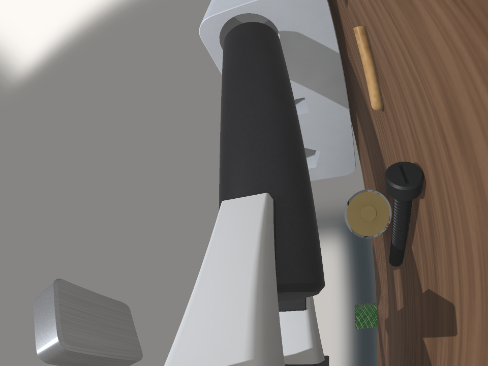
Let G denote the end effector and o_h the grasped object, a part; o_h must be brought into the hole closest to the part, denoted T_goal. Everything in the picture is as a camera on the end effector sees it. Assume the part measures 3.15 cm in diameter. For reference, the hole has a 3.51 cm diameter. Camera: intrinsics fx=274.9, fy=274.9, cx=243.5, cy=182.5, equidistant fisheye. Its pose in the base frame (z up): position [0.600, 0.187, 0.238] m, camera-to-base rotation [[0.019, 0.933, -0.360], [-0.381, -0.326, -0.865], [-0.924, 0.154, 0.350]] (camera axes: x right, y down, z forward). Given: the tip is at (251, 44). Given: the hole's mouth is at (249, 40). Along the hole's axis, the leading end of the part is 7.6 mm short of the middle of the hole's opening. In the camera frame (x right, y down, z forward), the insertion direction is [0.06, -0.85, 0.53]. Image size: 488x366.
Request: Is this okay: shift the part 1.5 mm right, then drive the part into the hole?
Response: Not yet. That move goes the wrong way. Swing the part's back end 5° left, pivoting on its tip. Move the part 1.5 mm left. Then guide it straight in.
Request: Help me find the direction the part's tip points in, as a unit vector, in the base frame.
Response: [-0.99, -0.13, 0.07]
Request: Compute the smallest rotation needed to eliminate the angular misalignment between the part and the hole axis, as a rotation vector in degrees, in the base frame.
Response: [1, -4, 4]
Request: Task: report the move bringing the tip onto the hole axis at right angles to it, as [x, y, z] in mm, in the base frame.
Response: [0.1, -0.5, 1.9]
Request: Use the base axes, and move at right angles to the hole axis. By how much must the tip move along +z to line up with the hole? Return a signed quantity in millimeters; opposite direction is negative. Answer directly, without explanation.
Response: 1.9
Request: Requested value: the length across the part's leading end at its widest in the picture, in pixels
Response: 49 px
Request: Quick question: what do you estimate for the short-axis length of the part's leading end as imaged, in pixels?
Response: 40 px
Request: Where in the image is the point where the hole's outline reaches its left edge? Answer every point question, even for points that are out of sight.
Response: (219, 38)
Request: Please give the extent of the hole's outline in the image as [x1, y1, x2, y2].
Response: [219, 13, 279, 64]
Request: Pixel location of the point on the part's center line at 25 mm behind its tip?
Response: (254, 70)
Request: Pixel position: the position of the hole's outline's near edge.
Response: (251, 13)
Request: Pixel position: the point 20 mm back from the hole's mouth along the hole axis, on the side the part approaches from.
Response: (248, 57)
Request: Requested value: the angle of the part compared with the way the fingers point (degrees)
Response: 5°
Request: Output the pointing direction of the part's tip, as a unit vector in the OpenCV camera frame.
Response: [-0.03, -0.87, 0.49]
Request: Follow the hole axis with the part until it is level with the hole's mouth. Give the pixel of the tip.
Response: (252, 38)
